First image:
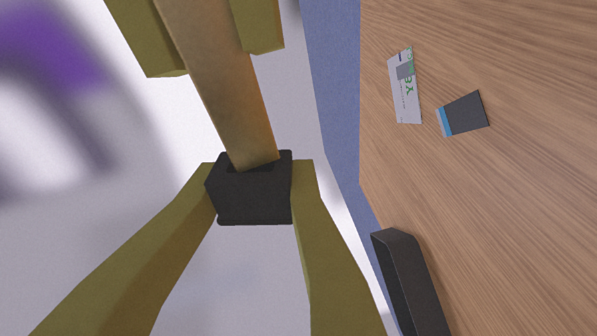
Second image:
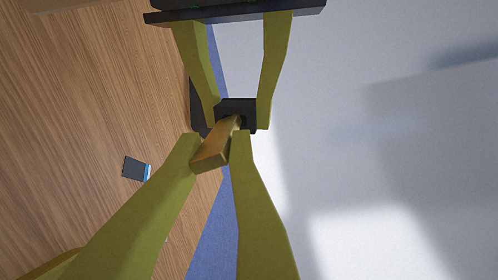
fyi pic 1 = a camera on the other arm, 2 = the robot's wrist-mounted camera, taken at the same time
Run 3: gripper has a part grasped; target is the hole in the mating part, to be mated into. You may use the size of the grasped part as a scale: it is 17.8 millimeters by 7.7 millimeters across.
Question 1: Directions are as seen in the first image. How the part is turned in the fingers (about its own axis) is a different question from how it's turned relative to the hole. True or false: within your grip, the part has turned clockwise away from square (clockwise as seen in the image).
False
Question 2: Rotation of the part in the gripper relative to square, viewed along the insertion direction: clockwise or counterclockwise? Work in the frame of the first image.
Counterclockwise
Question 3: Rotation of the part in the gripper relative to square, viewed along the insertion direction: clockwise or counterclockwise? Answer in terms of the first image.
Counterclockwise
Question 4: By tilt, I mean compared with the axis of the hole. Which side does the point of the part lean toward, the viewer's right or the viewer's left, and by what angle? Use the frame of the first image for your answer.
The viewer's right, 7°
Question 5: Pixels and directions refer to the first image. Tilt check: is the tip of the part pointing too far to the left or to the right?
right
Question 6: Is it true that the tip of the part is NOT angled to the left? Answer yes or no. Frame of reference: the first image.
yes
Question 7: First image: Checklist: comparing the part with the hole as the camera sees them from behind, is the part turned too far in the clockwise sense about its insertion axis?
No
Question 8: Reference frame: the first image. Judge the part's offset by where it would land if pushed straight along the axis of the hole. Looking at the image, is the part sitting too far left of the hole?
No
